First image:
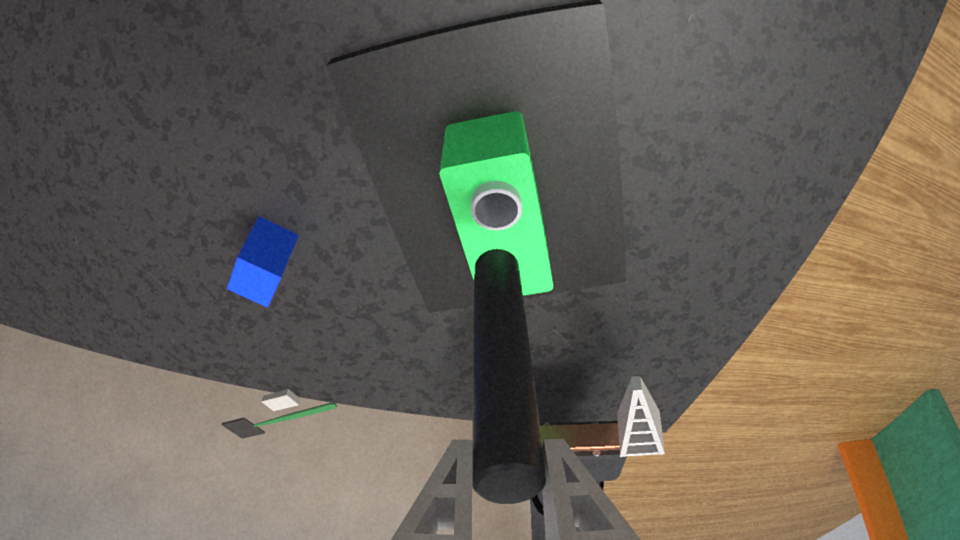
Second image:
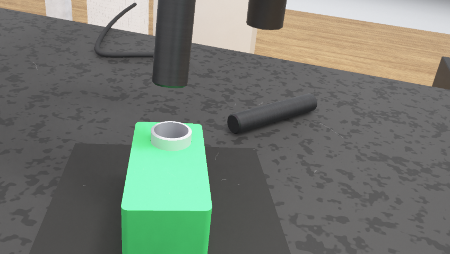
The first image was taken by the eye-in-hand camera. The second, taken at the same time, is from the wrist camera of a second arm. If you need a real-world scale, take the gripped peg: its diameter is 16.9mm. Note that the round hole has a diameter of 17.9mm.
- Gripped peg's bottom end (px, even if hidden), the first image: (496, 266)
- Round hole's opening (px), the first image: (496, 210)
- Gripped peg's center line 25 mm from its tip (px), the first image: (499, 305)
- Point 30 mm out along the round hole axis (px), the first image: (498, 258)
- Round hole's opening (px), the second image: (171, 130)
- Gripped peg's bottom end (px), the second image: (169, 84)
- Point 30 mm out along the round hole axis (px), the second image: (173, 75)
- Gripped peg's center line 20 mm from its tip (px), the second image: (173, 42)
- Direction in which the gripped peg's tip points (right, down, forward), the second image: [-0.12, 0.95, 0.28]
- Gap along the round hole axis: 27.4 mm
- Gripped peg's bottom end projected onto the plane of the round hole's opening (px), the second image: (167, 135)
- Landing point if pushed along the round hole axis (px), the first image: (495, 222)
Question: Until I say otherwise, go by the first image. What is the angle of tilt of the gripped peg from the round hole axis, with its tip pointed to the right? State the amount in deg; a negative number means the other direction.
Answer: -1
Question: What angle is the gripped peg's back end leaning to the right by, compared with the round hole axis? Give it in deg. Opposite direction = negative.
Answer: 1
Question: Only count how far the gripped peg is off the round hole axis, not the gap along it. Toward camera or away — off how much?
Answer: 6.2 mm away from the camera.
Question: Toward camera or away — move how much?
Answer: 6.2 mm toward the camera.
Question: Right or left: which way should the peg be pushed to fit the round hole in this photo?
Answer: It should be pushed to the right.
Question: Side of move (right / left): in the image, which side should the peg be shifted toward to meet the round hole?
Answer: Right
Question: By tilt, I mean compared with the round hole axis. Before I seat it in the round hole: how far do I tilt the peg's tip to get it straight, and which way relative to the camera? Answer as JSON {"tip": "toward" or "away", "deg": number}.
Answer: {"tip": "toward", "deg": 11}
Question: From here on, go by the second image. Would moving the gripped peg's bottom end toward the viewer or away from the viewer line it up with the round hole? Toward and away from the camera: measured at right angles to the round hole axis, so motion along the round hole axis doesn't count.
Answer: Away
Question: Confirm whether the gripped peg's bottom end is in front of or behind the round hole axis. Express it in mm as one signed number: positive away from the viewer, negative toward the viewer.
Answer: -6.0
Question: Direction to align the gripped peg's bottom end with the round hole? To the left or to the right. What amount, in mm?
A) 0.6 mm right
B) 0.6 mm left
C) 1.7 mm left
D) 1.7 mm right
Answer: D
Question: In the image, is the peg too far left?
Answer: Yes
